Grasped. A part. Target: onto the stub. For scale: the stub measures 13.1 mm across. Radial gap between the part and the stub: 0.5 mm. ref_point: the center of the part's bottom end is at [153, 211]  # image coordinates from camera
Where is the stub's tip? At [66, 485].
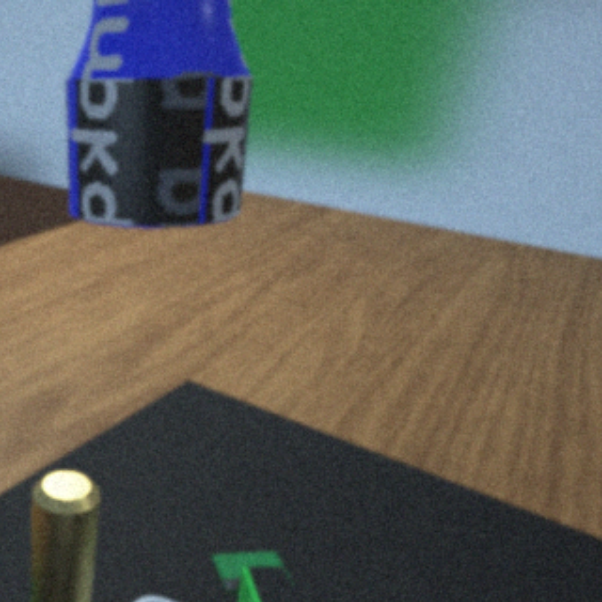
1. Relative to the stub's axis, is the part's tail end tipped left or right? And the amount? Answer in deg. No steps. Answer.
left, 4°
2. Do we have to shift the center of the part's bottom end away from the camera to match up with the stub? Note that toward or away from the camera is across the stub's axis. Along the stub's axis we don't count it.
yes
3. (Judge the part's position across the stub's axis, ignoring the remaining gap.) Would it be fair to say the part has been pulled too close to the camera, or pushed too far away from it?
pulled
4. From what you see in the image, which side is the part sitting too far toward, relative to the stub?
The right
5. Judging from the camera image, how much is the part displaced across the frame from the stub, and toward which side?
10 mm toward the right
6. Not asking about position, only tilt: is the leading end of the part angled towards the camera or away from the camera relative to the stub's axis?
towards
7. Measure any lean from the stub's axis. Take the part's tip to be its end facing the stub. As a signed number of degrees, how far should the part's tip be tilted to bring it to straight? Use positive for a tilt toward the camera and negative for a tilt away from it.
-3°
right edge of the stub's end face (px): [90, 487]
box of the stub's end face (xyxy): [43, 471, 90, 499]
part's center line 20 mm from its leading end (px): [159, 41]
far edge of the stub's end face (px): [68, 471]
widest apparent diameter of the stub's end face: 47 px
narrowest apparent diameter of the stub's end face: 27 px
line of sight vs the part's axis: 80°
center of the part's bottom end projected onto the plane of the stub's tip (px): [119, 519]
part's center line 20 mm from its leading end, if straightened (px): [172, 41]
